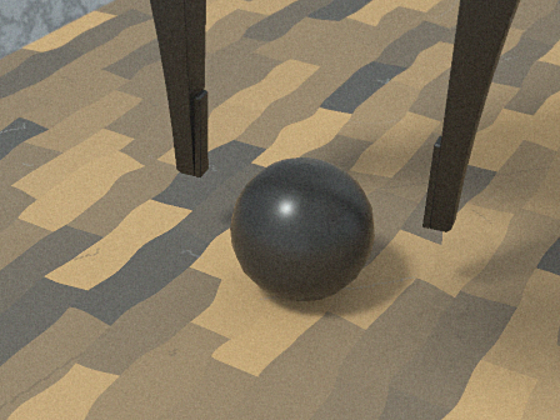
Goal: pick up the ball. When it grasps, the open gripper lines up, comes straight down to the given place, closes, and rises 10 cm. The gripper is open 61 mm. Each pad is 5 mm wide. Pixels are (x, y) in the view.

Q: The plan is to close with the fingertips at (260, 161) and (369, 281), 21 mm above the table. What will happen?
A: It's held firmly, and lifts cleanly.
